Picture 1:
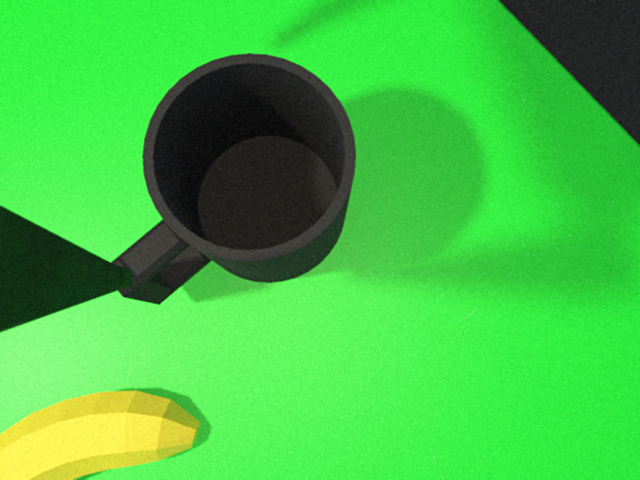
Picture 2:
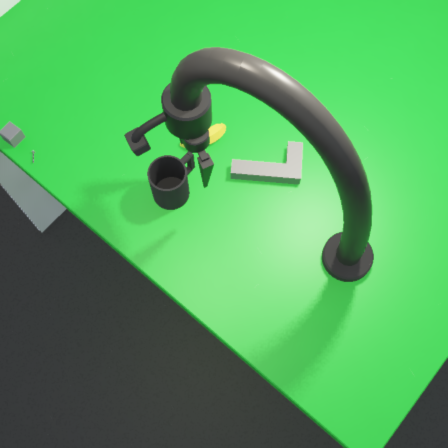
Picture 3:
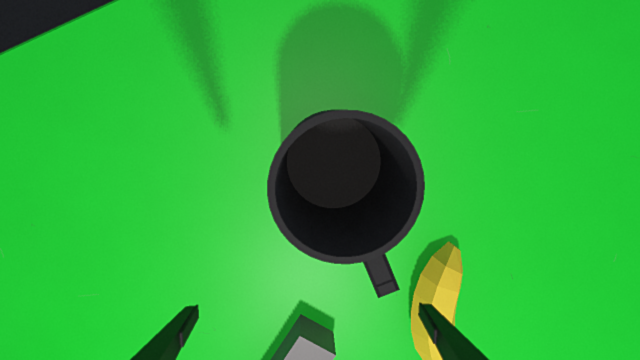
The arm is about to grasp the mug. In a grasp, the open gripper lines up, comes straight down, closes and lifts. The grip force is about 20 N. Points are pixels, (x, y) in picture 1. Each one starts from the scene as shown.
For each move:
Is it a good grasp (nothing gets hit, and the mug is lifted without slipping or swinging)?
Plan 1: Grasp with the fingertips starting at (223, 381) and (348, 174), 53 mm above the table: No
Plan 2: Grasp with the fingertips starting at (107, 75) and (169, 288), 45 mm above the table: Yes
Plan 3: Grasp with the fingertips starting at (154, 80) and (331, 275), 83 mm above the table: Yes
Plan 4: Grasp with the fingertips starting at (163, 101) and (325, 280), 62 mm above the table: Yes
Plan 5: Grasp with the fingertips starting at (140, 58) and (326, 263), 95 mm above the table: No
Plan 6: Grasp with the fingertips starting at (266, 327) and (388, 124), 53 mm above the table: No
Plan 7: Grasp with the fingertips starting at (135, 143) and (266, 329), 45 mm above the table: Yes
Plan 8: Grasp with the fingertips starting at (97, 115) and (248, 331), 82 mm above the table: No
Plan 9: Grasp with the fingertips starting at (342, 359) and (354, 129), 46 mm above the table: No
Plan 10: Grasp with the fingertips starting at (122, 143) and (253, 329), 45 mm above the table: Yes
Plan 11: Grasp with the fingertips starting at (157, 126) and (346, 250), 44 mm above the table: Yes
